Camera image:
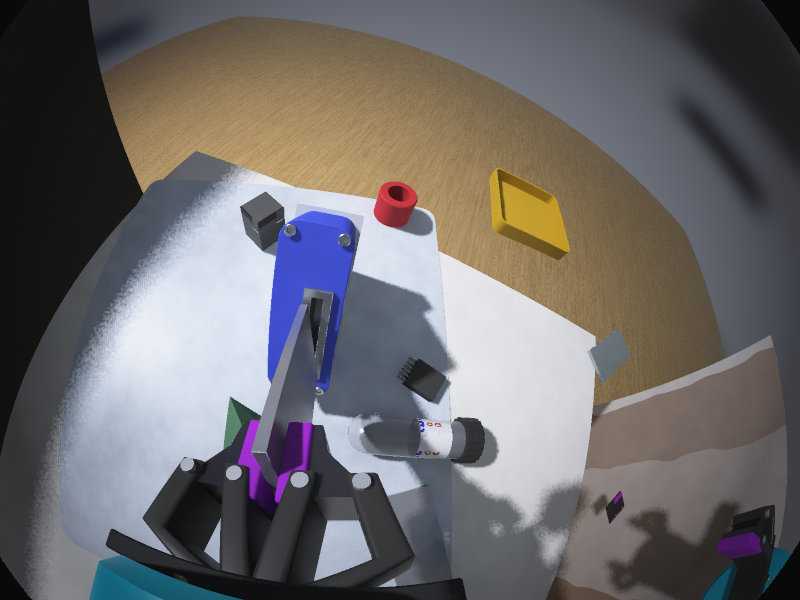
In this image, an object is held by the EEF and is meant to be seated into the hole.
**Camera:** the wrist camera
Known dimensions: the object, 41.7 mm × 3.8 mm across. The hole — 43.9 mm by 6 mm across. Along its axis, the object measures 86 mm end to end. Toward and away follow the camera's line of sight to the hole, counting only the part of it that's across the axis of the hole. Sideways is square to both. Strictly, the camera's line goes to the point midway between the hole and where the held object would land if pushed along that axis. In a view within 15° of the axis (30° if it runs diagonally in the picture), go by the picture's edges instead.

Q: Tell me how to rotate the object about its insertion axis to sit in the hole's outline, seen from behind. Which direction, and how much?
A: Clockwise, 13.8 degrees
